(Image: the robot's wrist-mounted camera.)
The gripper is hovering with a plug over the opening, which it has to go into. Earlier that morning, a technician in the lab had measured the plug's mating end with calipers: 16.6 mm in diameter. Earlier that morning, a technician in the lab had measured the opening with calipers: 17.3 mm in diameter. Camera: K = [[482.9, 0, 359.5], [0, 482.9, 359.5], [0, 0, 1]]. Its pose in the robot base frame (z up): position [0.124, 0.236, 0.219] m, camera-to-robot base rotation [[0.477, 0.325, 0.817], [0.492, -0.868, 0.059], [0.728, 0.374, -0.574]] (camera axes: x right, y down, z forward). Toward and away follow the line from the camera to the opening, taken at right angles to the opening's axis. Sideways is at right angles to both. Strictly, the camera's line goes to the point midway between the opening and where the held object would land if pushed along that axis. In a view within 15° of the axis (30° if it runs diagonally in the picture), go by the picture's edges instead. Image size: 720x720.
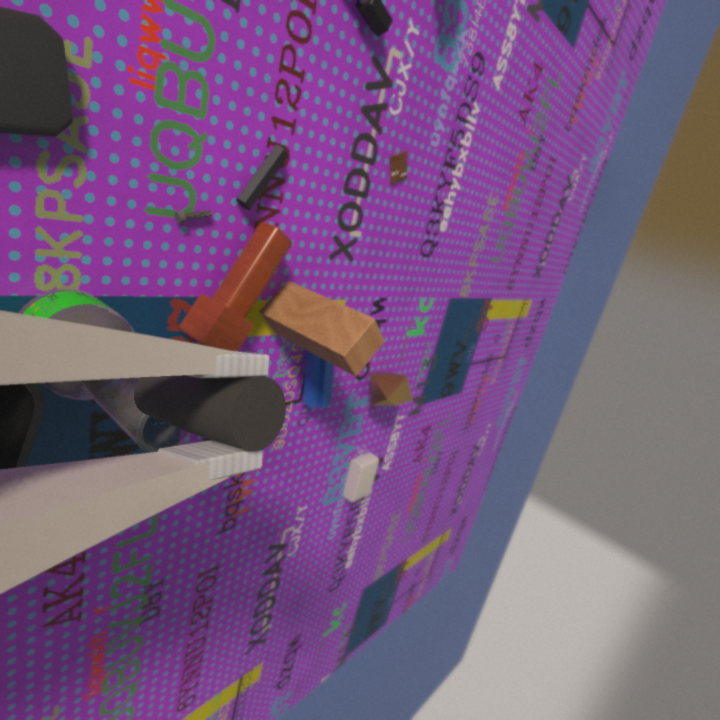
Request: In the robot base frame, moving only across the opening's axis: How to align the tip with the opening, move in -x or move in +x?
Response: +x

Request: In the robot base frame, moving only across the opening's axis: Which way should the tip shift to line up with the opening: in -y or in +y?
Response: -y

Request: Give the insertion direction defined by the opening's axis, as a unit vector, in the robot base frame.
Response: [0.00, 0.00, -1.00]

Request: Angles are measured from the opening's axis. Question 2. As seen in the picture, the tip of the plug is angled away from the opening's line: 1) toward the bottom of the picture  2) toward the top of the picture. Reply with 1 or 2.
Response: 1

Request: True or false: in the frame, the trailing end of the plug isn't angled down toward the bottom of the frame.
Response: True

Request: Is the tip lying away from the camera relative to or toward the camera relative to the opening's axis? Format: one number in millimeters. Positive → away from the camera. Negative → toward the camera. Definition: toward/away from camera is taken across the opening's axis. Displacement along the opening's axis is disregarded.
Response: -23

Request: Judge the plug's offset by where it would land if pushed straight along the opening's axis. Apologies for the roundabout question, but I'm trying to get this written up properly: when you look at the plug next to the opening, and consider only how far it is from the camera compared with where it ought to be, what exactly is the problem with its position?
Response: It's too close to the camera
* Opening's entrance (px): (168,425)
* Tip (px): (155,392)
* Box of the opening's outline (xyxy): [142, 402, 192, 449]
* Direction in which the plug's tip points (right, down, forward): [-0.83, -0.08, 0.55]
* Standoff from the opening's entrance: 12 mm
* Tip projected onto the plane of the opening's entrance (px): (135,375)
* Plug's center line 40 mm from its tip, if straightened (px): (238,463)
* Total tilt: 18°
